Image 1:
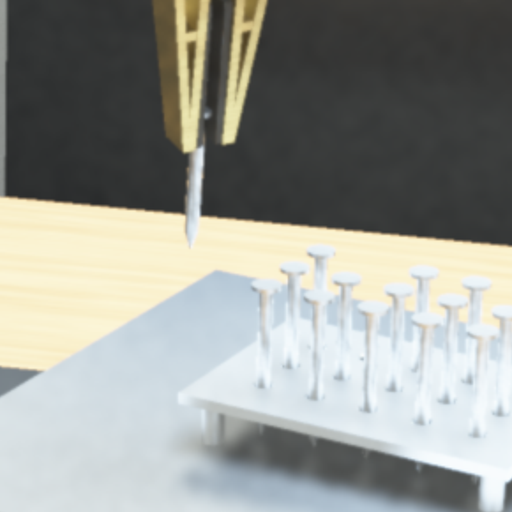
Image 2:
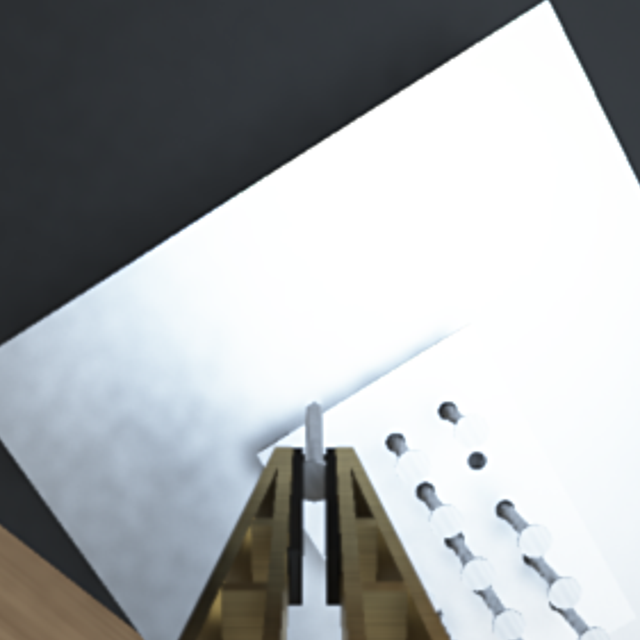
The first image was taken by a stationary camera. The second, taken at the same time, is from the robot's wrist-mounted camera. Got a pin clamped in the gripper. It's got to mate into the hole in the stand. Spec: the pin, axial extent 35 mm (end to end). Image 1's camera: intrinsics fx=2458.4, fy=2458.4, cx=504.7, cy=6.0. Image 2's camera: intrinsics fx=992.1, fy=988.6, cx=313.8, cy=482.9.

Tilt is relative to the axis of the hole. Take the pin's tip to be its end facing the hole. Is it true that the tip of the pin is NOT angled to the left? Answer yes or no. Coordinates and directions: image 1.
no
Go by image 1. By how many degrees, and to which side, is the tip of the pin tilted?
2° to the left
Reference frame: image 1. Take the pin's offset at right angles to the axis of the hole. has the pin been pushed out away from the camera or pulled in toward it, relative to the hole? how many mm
pulled in toward the camera, 4.0 mm
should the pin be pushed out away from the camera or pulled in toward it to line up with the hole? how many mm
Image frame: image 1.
pushed out away from the camera, 4.0 mm
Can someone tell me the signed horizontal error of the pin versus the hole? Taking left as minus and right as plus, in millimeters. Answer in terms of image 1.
-39.6 mm
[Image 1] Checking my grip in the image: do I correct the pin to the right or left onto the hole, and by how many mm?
Right, 39.6 mm
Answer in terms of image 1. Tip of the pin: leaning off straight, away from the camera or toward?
Away
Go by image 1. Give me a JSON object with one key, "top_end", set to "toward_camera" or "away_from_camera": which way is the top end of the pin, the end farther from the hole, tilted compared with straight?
{"top_end": "toward_camera"}
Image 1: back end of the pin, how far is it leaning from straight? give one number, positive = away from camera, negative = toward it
-11°
